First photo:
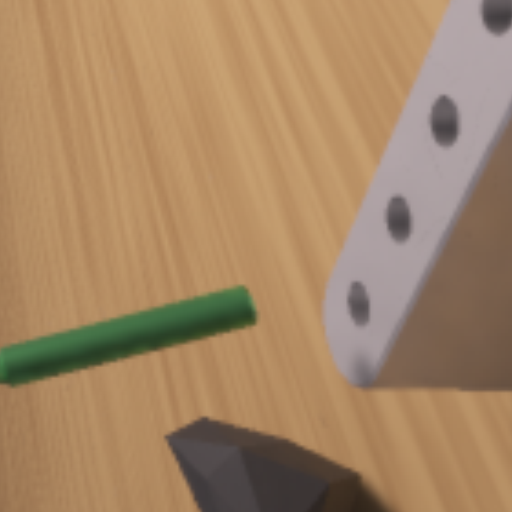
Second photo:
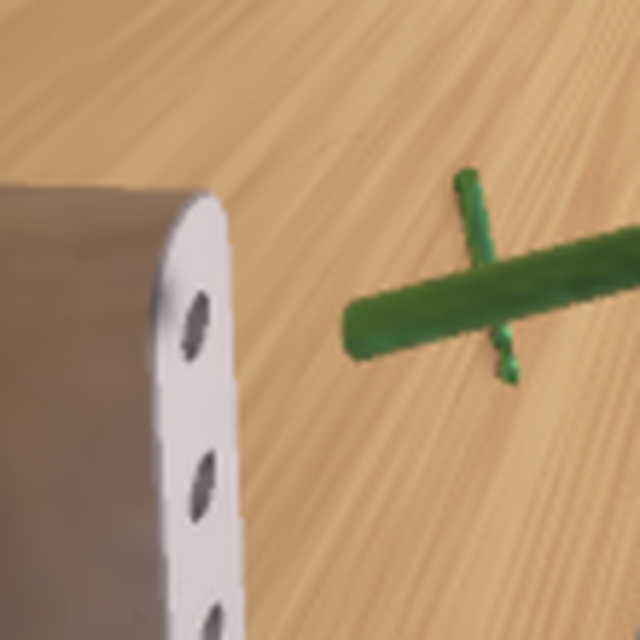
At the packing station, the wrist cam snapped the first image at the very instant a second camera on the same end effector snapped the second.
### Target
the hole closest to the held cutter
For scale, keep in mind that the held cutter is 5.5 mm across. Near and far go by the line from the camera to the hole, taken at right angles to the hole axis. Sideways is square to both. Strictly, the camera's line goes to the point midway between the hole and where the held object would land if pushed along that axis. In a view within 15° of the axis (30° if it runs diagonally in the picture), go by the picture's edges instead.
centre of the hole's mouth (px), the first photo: (358, 304)
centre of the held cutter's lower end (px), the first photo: (252, 303)
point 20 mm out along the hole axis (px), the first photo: (212, 301)
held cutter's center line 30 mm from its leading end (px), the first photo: (37, 359)
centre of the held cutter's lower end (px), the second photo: (351, 332)
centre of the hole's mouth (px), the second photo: (195, 327)
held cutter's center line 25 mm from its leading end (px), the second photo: (599, 266)
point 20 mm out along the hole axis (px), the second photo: (410, 333)
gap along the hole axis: 14.6 mm
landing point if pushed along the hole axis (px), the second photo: (195, 327)
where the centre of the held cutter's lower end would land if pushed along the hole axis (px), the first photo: (359, 305)

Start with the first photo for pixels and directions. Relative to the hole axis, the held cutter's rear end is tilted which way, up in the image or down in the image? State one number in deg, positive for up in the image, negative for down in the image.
-15

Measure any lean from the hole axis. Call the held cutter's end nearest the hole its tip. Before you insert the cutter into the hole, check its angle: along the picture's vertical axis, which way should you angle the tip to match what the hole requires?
Down

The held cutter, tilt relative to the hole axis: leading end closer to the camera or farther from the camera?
closer

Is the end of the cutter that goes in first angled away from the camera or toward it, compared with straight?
toward

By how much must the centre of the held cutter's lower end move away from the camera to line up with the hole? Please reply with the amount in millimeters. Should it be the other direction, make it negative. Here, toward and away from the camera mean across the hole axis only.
0.0
